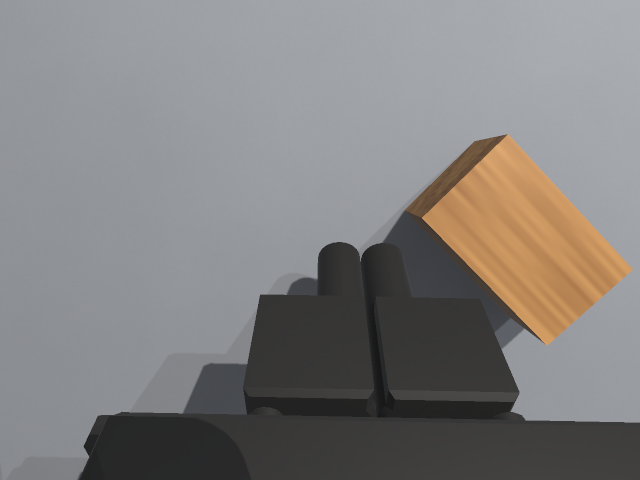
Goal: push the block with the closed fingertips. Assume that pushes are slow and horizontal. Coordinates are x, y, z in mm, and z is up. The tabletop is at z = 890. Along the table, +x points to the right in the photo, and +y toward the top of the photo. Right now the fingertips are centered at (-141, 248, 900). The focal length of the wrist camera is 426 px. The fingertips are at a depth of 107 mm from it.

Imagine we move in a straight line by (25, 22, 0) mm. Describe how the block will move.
It slides, and turns clockwise by about 45° (seen from above).

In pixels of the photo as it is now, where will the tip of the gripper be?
(462, 184)
